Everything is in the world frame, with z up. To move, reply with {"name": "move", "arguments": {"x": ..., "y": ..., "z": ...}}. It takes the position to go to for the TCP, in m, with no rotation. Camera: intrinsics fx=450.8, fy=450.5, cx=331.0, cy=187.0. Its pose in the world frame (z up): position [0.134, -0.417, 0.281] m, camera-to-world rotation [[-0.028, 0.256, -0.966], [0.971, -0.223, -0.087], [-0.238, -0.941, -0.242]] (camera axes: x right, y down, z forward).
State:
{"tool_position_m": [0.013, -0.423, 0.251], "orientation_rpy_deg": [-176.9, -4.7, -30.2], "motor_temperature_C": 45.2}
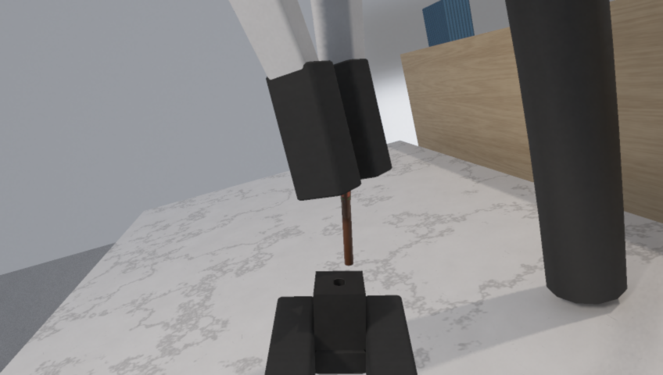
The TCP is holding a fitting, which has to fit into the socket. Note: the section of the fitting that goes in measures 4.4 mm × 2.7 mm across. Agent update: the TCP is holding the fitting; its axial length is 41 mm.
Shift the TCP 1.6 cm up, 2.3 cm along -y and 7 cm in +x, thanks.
{"name": "move", "arguments": {"x": 0.083, "y": -0.446, "z": 0.267}}
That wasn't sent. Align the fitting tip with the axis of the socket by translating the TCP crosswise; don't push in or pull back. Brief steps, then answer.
Now at [0.013, -0.423, 0.251]
Move by [0.009, -0.003, 0.001]
x: 0.013 + 0.009 = 0.022
y: -0.423 - 0.003 = -0.426
z: 0.251 + 0.001 = 0.252
So: {"name": "move", "arguments": {"x": 0.022, "y": -0.426, "z": 0.252}}
